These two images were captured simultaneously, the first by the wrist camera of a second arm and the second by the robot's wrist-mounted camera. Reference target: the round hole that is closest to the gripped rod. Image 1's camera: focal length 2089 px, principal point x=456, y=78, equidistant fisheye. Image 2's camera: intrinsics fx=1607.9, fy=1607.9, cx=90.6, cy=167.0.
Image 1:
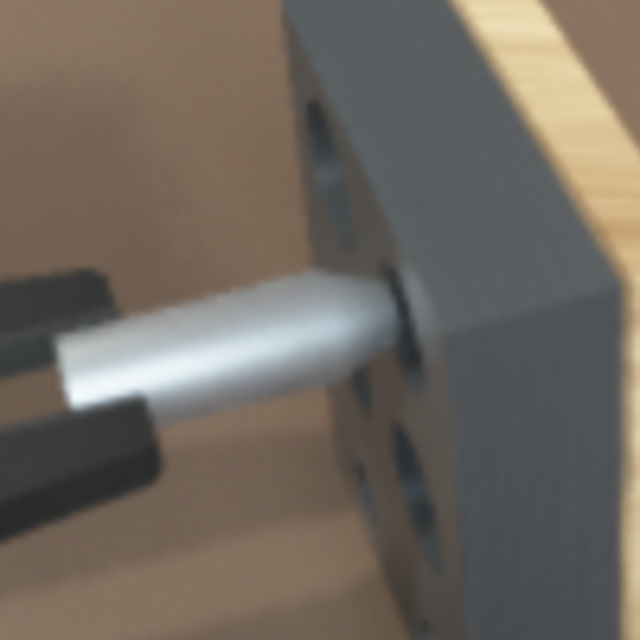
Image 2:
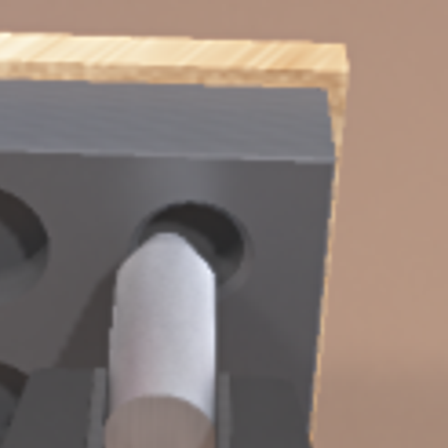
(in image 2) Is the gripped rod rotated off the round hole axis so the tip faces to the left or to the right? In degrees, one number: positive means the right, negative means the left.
0
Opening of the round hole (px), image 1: x=401, y=328
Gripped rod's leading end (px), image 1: x=391, y=309
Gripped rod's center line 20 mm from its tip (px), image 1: x=217, y=354
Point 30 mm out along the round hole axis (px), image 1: x=136, y=397
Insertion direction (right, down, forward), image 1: [0.95, -0.23, 0.23]
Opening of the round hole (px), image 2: x=190, y=254
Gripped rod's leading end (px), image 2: x=166, y=253
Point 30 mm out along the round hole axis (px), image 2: x=188, y=401
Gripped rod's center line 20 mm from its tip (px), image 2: x=162, y=346
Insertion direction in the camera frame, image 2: [0.06, -0.51, 0.86]
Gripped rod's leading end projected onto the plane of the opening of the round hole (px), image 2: x=166, y=252
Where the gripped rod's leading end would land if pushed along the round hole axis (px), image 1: x=392, y=308
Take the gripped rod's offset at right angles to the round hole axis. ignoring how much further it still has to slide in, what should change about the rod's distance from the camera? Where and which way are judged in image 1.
make it closer
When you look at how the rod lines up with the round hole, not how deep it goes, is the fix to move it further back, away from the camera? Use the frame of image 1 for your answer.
No
